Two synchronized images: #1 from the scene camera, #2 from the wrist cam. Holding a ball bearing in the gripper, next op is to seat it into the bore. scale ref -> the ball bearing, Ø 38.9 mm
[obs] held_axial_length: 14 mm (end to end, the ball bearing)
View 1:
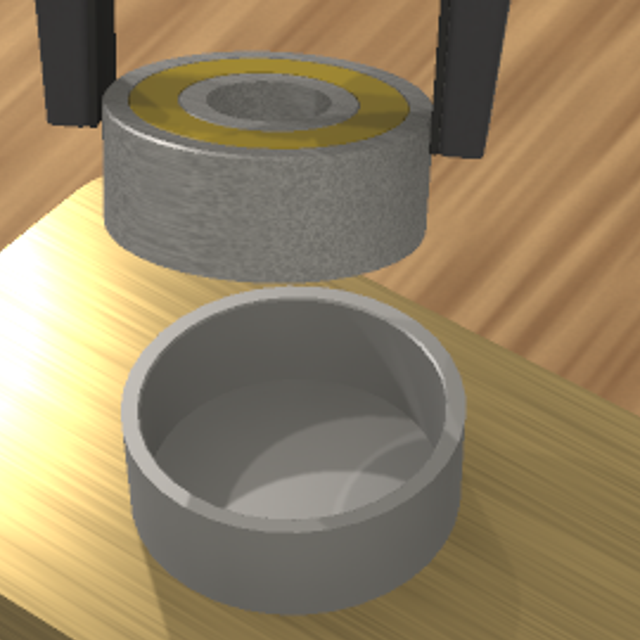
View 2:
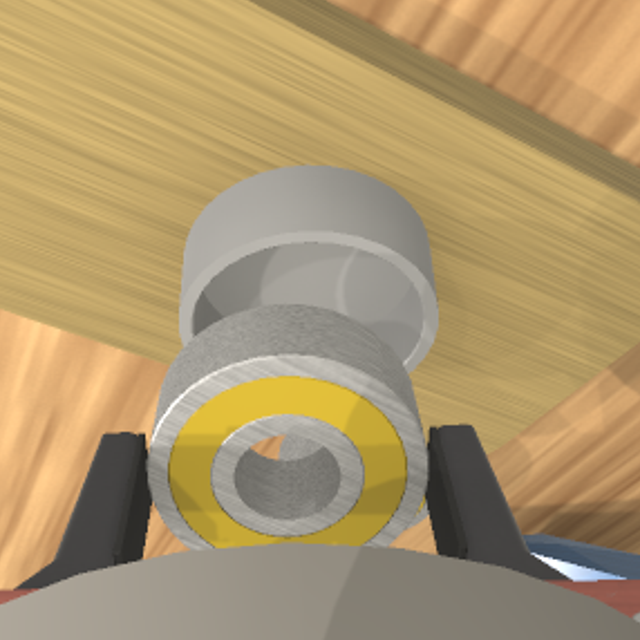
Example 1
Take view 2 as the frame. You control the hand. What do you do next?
Tilt the ball bearing's tail end 19.8 degrees away from the viewer, pivoting on its leading end. Move the ball bearing 0.0037 m to the right and 0.0063 m away from the viewer. Then push it straight in.

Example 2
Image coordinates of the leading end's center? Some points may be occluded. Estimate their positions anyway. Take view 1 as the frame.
(265, 221)

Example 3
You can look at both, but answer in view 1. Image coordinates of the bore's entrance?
(292, 404)

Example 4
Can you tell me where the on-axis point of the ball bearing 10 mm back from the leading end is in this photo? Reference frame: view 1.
(267, 138)

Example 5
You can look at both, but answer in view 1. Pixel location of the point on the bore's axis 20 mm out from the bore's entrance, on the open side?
(289, 282)

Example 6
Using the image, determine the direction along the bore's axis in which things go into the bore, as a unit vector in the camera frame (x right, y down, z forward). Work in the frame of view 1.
[0.03, 0.56, 0.83]

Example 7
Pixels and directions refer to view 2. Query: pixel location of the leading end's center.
(286, 420)

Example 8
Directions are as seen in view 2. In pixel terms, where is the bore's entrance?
(307, 330)

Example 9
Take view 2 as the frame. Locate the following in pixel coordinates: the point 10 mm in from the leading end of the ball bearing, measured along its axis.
(286, 460)

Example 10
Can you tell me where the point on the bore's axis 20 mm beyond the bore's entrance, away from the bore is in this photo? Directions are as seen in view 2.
(310, 424)

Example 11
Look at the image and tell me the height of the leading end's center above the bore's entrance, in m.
0.0238

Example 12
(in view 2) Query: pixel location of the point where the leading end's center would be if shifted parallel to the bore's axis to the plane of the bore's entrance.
(285, 305)

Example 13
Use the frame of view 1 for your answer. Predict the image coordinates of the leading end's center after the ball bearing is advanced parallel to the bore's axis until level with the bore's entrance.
(270, 367)
